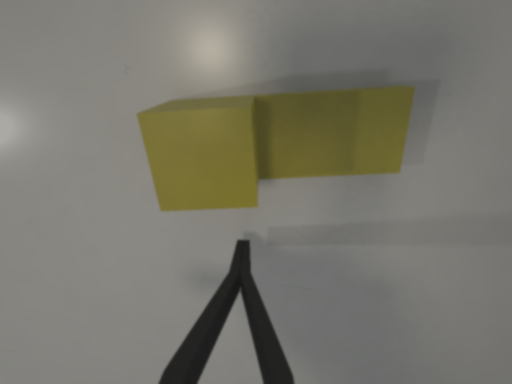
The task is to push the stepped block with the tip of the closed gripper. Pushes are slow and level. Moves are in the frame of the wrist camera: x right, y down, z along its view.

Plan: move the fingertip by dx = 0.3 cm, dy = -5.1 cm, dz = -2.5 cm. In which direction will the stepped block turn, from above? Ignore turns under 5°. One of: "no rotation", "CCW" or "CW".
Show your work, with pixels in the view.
The push goes from (243, 249) to (247, 168).
In the view, it goes mostly up.
The center of mass is at (247, 144).
The push's line passes through the center of mass.
Pushing up, through the center of mass, slides it with almost no turn.
Answer: no rotation

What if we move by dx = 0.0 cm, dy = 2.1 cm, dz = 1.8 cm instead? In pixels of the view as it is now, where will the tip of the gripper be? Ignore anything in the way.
(244, 272)

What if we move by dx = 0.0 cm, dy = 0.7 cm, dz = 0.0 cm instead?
(243, 260)
